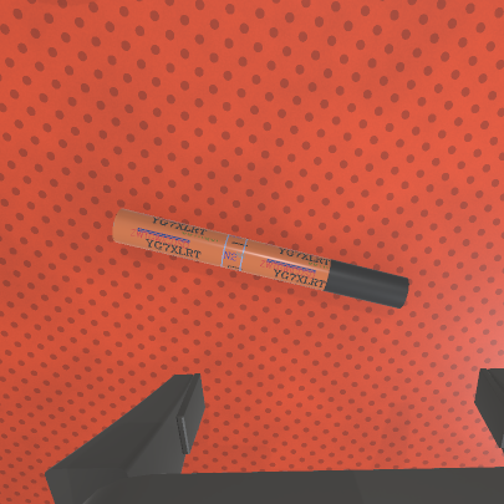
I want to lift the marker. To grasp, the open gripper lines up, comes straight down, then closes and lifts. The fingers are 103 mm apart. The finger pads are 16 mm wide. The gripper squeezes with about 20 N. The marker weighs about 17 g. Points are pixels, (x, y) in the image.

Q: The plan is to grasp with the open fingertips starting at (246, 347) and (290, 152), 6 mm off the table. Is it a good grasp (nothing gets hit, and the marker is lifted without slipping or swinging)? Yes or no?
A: Yes
